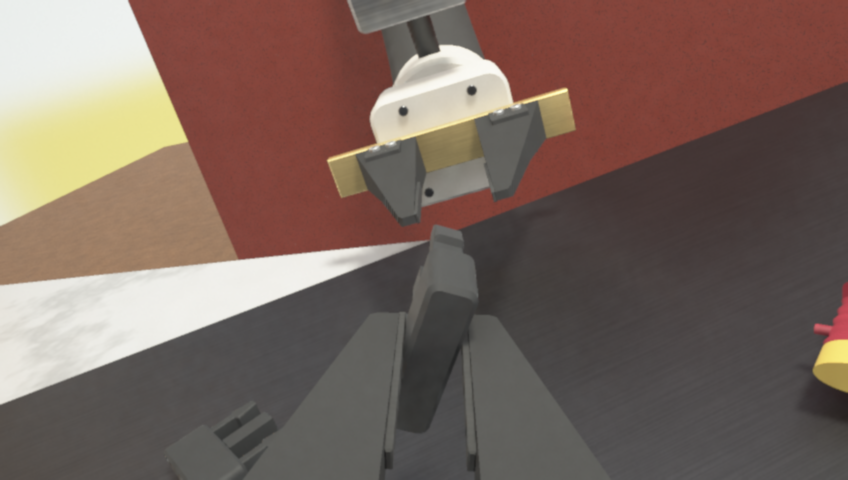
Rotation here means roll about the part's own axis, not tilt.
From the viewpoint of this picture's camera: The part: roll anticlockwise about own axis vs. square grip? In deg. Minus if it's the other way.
-16
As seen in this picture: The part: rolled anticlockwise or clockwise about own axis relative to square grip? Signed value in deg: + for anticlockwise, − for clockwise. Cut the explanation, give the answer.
-16
